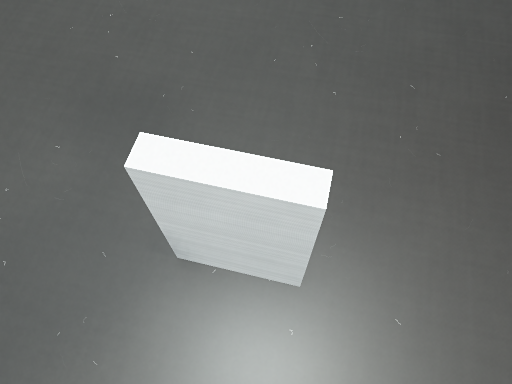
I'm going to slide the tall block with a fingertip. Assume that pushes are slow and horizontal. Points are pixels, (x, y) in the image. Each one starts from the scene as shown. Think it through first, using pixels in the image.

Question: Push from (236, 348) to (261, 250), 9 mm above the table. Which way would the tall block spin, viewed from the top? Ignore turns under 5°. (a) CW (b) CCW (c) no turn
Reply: Center of mass: (235, 224)
Looking along the push, its line passes 10 mm right of the center of mass.
Pushing on the right turns it counterclockwise.
Answer: b

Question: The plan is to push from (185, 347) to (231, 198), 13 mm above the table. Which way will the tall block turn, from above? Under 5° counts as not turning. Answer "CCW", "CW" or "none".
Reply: Center of mass: (235, 224)
Looking along the push, its line passes 12 mm left of the center of mass.
Pushing on the left turns it clockwise.
Answer: CW

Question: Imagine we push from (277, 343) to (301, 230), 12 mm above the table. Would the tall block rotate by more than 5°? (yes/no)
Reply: Center of mass: (235, 224)
Looking along the push, its line passes 27 mm right of the center of mass.
Pushing on the right turns it counterclockwise.
Answer: yes
